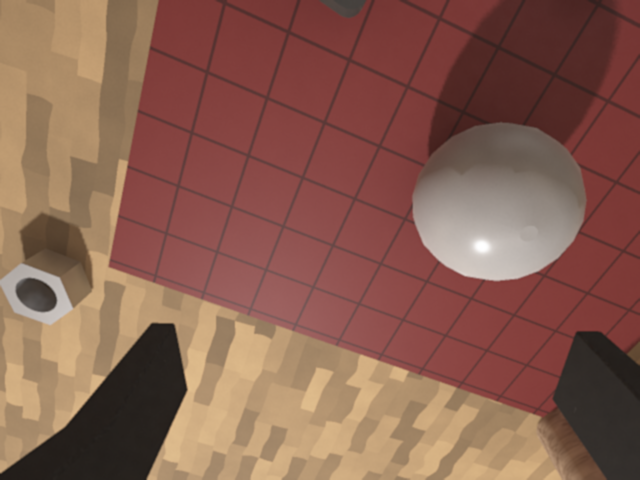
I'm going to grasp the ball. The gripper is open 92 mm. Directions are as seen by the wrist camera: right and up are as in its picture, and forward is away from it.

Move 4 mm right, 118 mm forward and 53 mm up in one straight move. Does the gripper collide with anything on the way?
Yes.
